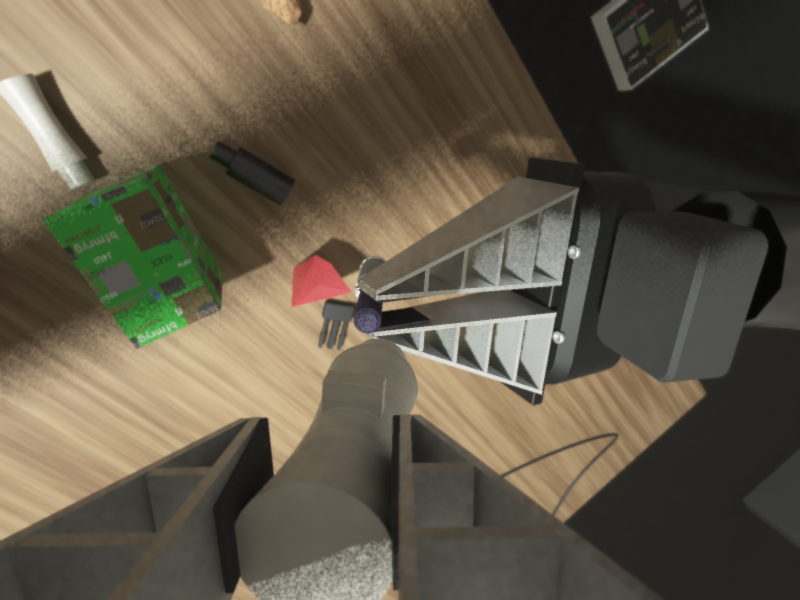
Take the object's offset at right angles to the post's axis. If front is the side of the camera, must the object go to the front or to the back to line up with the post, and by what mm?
To the back, 1.1 mm.
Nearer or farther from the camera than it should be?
nearer
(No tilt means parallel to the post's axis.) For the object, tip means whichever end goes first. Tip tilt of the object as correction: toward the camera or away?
As correction, the tip should be tilted 5.0° toward the camera.
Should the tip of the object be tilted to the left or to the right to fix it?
The tip should be tilted to the left.
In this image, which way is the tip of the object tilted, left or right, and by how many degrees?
Right, 5.9 degrees
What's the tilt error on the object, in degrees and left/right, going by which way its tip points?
5.9° right
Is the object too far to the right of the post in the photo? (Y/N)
Y
